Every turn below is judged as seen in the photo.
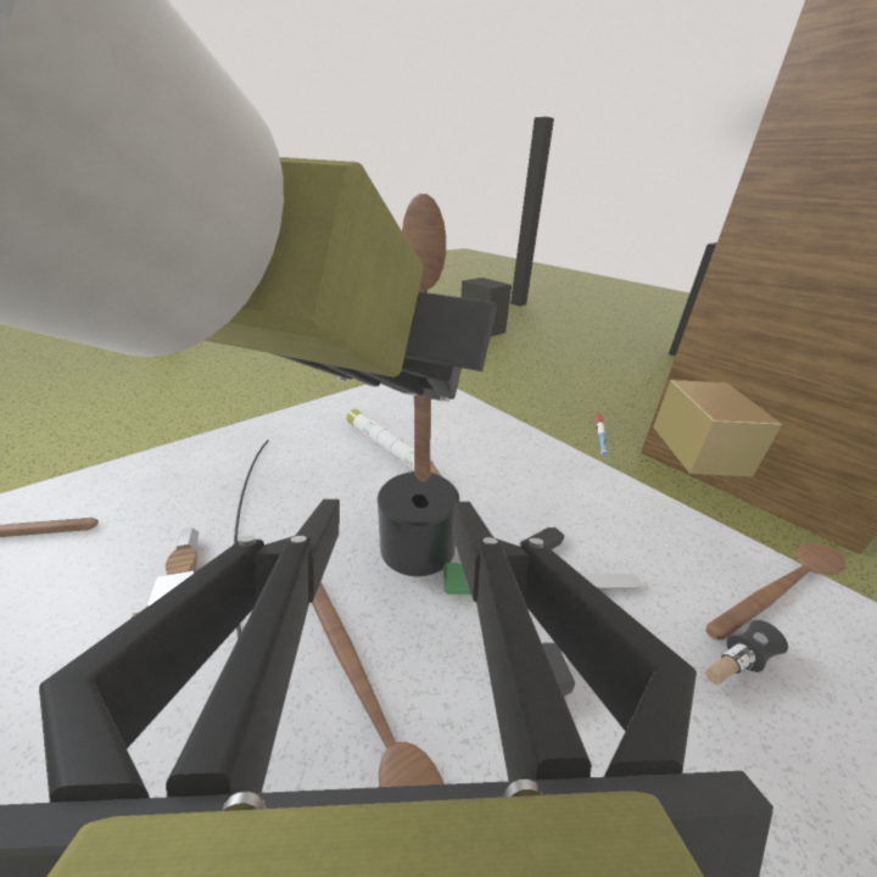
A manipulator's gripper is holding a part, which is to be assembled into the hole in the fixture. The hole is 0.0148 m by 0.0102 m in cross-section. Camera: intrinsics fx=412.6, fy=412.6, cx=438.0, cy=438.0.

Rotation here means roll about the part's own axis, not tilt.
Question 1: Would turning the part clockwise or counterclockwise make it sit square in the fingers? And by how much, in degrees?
20° counterclockwise
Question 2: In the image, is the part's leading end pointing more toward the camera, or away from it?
Away
